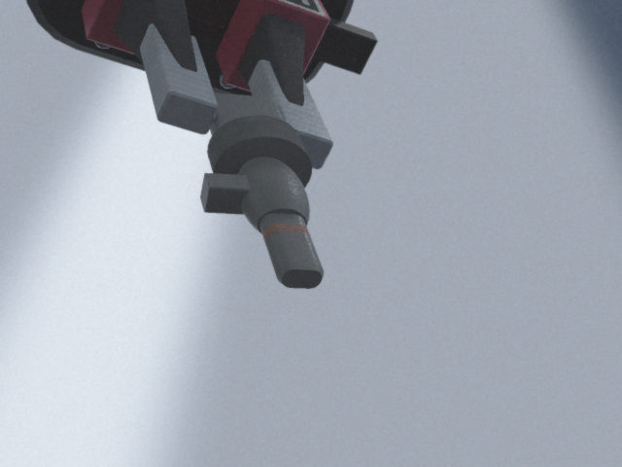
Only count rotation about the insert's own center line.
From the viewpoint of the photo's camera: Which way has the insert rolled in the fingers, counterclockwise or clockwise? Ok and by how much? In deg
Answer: counterclockwise, 13.8°
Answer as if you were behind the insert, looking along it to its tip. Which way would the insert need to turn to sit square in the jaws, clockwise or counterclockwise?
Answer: counterclockwise
